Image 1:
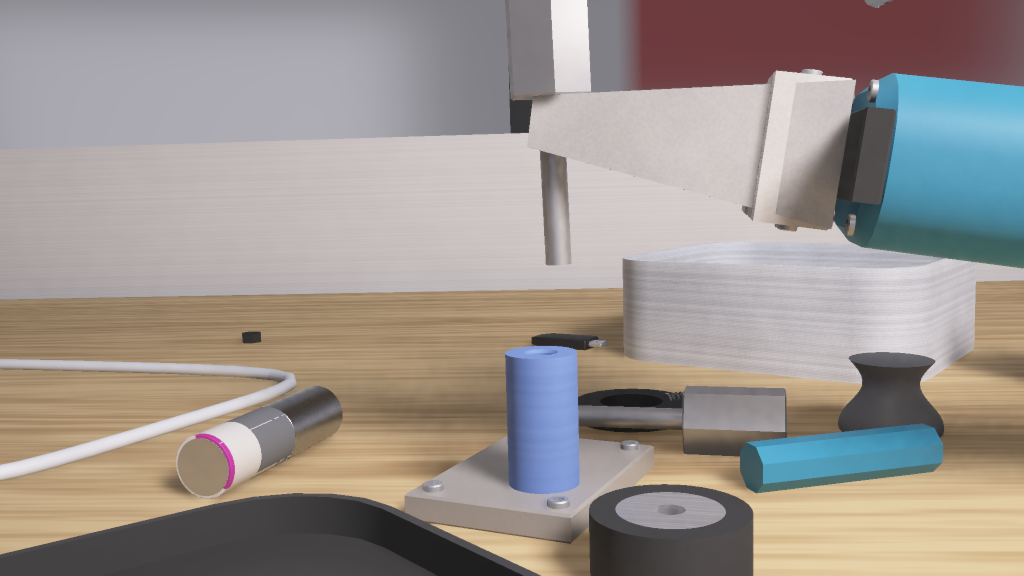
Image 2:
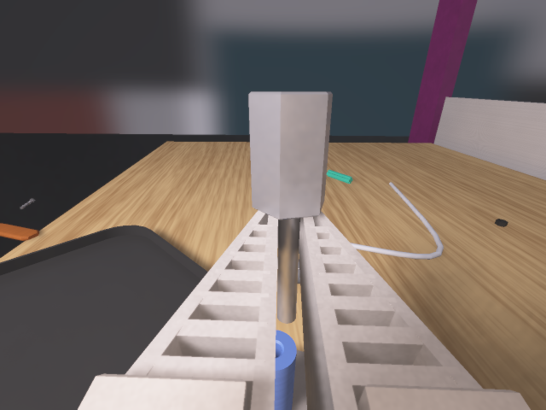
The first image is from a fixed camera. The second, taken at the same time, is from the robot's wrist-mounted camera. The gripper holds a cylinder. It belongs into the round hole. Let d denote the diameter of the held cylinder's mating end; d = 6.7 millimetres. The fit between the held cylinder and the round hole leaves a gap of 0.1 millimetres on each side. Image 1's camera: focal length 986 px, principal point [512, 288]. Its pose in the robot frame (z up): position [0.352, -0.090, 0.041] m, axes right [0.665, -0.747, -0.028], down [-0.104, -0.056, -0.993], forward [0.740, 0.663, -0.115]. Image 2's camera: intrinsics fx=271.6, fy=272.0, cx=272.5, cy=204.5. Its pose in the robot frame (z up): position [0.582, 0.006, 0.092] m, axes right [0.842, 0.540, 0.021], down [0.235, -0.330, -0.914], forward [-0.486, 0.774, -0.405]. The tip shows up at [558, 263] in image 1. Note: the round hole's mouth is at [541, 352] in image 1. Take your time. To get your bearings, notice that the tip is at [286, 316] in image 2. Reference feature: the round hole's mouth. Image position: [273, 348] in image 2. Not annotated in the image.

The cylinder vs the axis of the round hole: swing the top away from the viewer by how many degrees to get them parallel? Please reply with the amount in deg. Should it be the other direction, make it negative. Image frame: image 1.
1

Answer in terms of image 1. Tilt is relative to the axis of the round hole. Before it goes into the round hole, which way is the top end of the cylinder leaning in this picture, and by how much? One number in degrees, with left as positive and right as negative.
2°

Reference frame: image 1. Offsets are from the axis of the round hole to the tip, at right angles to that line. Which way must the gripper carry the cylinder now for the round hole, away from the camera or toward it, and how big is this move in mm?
Toward the camera, 3.5 mm.

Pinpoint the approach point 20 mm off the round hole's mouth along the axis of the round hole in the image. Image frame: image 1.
[539, 274]

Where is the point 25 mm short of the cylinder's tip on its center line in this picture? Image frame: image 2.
[288, 255]

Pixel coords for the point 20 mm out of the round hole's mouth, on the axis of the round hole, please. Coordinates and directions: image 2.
[274, 311]

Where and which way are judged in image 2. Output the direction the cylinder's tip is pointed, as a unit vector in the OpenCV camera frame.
[0.00, 0.92, 0.38]

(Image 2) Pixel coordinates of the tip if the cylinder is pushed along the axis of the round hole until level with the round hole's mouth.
[284, 359]

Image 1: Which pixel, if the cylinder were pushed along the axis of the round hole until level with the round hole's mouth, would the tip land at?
[560, 349]
